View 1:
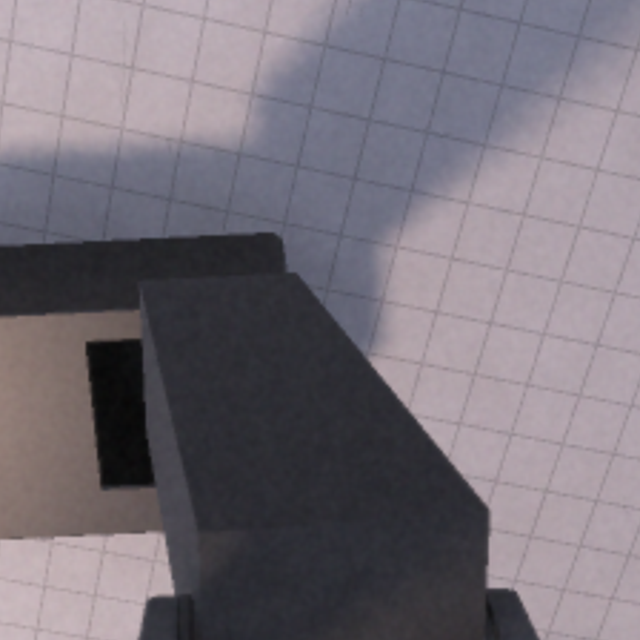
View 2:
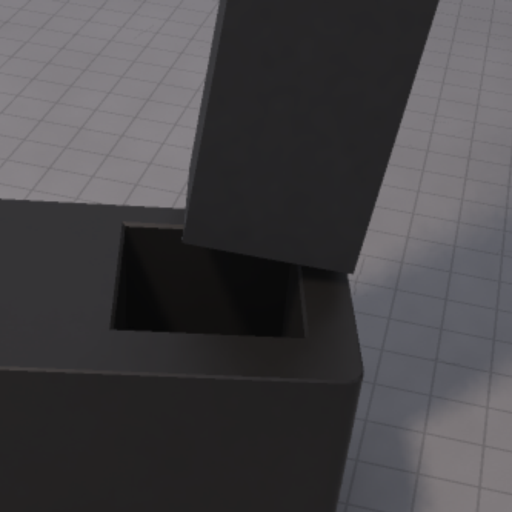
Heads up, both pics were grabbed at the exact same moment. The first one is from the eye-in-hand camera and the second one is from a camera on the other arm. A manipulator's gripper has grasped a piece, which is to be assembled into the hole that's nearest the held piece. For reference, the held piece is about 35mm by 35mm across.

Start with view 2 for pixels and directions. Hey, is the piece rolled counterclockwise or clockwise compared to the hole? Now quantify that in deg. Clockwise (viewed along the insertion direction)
clockwise, 2°

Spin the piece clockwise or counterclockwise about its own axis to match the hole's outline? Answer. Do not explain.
counterclockwise

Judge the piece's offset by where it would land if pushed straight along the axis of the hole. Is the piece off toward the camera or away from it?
away

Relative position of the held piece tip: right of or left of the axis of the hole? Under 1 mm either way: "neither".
right

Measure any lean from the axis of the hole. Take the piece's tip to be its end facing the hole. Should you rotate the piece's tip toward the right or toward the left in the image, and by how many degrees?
Toward the right, 7°

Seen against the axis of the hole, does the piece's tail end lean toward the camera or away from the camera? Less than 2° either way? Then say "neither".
away

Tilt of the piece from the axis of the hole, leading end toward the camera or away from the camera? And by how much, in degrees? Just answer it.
toward, 4°

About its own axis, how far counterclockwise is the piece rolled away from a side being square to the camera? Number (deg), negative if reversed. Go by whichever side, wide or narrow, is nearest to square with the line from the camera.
7
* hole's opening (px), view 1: (174, 413)
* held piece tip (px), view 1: (220, 353)
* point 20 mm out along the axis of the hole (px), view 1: (169, 450)
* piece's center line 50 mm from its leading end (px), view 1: (251, 427)
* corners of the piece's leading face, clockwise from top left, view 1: (138, 280), (296, 272), (297, 421), (146, 431)
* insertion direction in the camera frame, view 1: [-0.01, -0.40, 0.92]
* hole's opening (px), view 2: (210, 276)
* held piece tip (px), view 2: (267, 217)
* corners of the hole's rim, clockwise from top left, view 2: (125, 223), (294, 232), (305, 336), (113, 327)
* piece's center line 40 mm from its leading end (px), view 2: (313, 27)
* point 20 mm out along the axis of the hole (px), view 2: (215, 188)
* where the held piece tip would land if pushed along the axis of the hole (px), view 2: (265, 236)
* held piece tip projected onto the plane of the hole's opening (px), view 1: (220, 346)

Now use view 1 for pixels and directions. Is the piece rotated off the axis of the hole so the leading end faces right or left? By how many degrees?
left, 7°
